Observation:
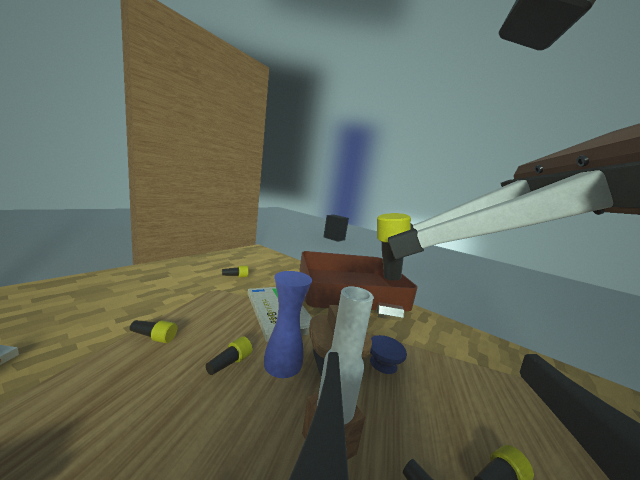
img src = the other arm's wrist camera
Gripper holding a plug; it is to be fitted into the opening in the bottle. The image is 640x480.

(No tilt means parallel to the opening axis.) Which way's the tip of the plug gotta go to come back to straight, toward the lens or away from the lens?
Toward

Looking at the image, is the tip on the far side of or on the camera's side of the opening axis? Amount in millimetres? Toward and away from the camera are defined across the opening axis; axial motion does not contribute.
far side, 22.9 mm

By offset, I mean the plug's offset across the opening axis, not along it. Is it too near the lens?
No

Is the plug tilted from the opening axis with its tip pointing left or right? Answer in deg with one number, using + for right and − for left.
+10.4

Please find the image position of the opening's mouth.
(357, 293)

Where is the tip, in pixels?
(392, 276)

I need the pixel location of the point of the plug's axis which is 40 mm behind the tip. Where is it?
(393, 217)

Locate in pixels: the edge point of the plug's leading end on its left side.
(383, 276)

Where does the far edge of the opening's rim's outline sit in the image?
(359, 288)

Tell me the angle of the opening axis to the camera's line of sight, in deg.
65.7 deg

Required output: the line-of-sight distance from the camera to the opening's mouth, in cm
15.1 cm

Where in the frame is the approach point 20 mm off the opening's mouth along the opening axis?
(363, 261)

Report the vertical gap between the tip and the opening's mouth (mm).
7.3 mm

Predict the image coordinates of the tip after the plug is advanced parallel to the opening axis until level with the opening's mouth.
(390, 286)
